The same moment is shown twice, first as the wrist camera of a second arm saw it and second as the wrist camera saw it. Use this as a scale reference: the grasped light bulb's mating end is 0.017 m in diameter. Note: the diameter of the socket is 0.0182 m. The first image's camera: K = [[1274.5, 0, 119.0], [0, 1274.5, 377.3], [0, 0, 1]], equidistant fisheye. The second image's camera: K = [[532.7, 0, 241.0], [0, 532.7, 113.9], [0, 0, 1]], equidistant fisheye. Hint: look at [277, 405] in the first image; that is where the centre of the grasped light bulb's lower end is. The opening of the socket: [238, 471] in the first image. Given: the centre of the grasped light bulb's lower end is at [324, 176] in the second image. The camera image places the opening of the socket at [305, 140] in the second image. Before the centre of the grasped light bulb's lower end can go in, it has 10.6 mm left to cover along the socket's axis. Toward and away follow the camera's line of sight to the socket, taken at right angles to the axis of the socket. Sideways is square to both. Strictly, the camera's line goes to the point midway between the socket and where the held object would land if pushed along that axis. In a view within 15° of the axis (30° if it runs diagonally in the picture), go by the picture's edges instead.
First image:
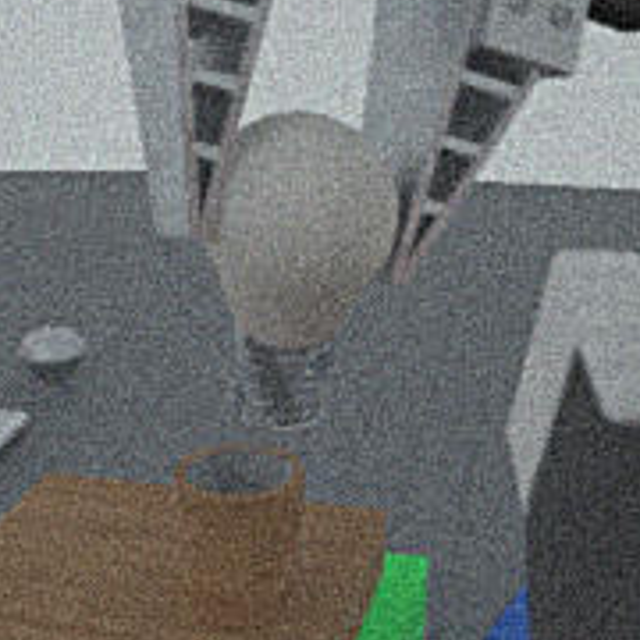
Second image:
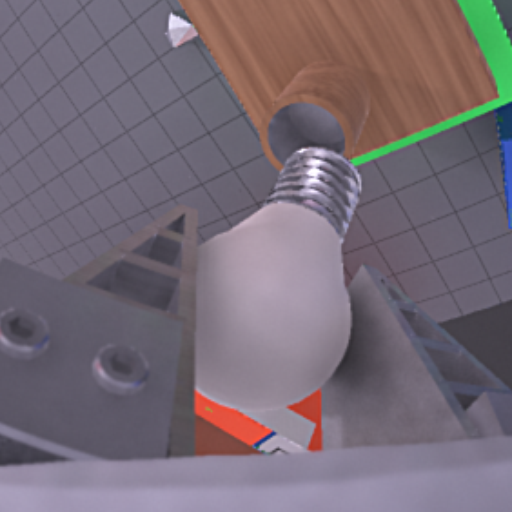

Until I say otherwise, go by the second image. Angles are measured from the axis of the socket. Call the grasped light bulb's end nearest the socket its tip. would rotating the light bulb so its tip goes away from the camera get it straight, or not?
yes
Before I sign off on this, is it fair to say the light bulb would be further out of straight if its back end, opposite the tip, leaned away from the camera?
Yes
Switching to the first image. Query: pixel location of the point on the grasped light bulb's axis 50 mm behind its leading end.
[306, 127]
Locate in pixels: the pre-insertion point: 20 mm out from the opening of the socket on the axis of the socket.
[235, 359]
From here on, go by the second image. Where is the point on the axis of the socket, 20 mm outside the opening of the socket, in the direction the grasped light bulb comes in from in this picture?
[278, 184]
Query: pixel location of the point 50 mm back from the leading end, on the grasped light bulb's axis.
[220, 389]
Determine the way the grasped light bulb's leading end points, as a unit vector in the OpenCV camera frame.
[0.40, -0.57, 0.72]
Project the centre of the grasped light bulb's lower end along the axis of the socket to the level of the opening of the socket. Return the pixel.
[335, 153]
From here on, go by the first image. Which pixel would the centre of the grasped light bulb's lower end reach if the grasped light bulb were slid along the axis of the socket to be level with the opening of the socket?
[278, 462]
